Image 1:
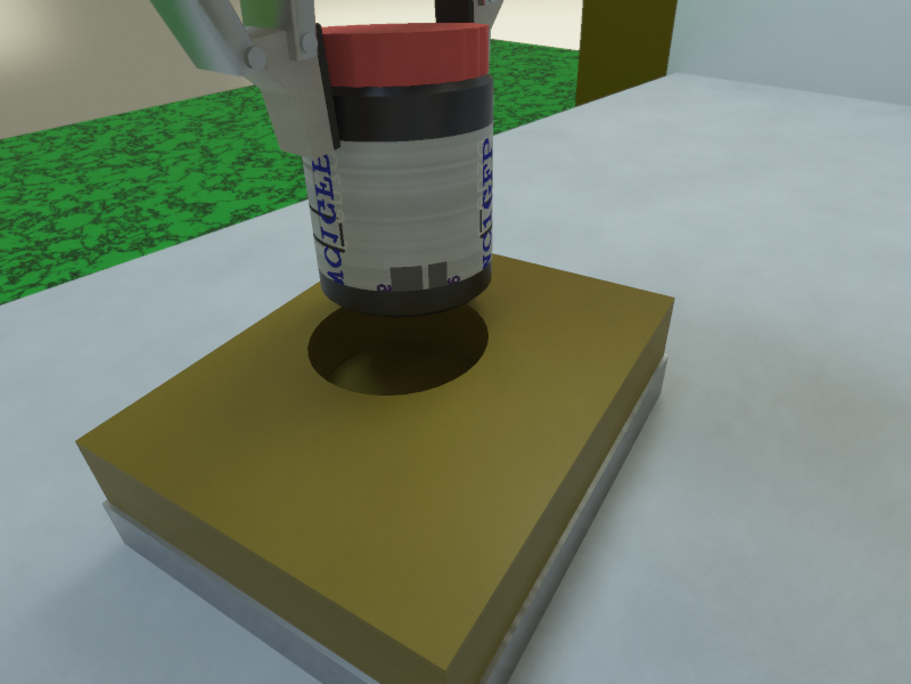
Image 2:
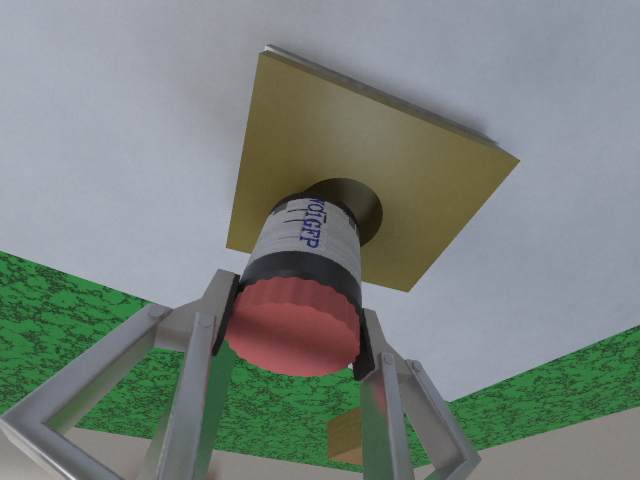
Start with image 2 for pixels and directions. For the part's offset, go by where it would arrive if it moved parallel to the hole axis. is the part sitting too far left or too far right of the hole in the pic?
too far left
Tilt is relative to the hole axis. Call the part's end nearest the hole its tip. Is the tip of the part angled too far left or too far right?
Too far right
